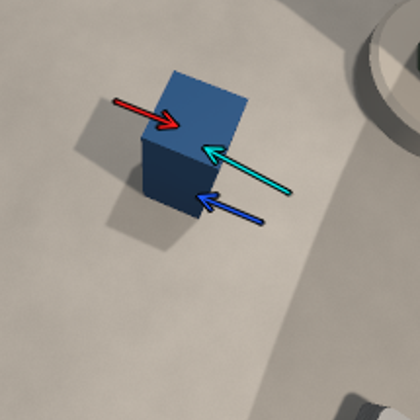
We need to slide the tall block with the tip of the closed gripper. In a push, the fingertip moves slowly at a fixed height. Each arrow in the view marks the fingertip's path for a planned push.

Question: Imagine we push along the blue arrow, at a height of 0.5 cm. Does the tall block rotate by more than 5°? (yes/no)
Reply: yes
